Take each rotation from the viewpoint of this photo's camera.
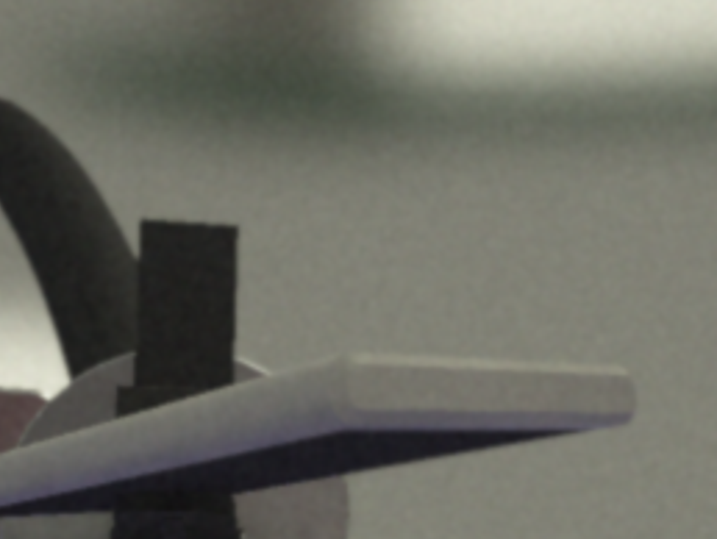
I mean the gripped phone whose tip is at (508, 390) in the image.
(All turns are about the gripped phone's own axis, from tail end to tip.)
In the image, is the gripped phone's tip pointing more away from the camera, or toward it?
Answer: toward

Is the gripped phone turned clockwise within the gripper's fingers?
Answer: no
